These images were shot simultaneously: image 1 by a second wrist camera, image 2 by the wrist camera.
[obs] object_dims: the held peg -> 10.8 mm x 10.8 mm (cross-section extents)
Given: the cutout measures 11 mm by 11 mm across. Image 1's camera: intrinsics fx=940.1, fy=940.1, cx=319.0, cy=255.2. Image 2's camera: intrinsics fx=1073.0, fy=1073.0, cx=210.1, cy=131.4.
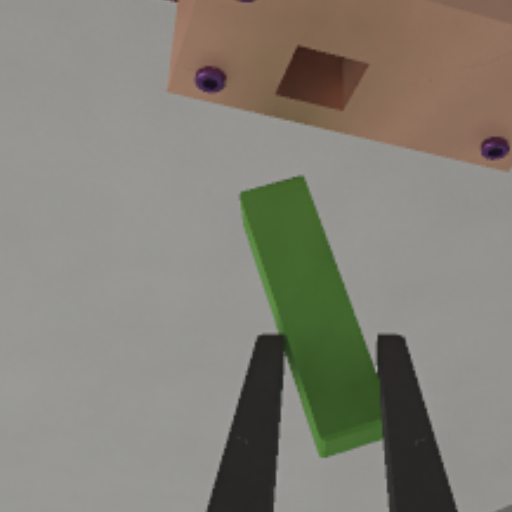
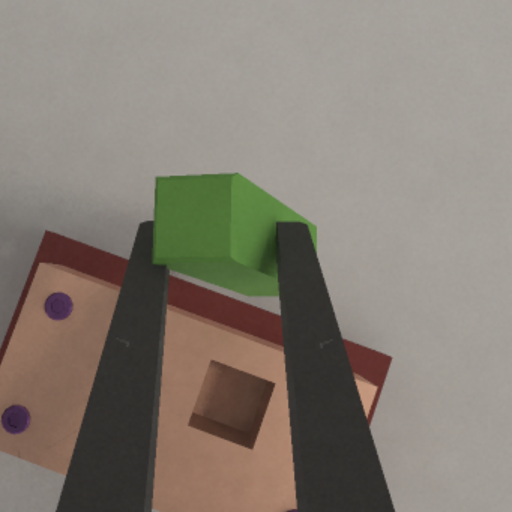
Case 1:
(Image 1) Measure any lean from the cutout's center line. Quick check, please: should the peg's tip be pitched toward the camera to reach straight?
No
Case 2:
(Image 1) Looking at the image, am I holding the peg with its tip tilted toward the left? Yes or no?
Yes
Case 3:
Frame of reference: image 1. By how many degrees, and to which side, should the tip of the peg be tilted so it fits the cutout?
19° to the right
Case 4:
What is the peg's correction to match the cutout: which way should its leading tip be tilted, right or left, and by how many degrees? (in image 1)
Right, 19 degrees
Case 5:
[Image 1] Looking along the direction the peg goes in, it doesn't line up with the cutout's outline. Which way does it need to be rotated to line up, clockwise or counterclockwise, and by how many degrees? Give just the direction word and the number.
clockwise 20
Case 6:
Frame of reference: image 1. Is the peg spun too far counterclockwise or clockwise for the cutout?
Counterclockwise
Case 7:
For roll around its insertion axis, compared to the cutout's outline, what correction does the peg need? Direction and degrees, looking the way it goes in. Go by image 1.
Clockwise 20°
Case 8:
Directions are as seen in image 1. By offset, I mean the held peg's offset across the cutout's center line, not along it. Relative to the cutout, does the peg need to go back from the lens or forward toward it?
Forward toward the lens, 22.8 mm.
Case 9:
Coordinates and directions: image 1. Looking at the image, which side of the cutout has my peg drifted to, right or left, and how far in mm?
Left, 7.2 mm
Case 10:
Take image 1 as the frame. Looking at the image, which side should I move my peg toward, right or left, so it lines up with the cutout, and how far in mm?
Right, 7.2 mm
